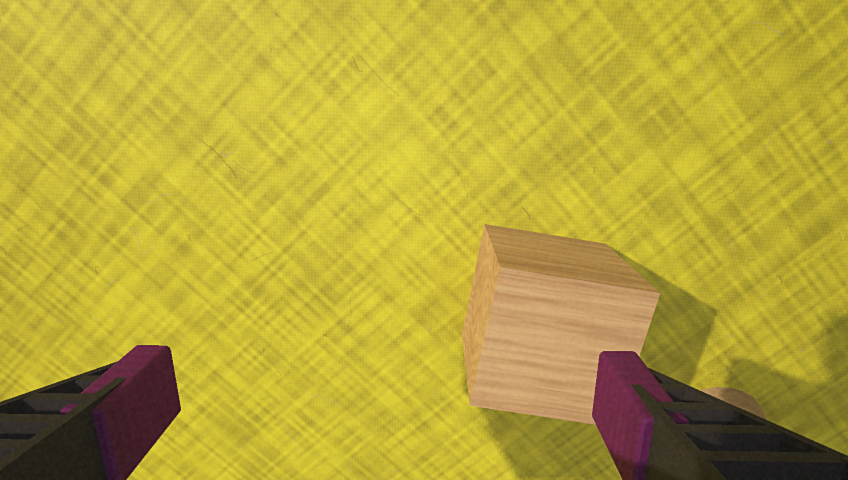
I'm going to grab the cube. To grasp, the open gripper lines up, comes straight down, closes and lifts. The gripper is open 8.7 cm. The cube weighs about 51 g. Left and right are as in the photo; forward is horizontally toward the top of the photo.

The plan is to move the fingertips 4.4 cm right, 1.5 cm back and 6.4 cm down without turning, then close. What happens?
It's held firmly, and lifts cleanly.
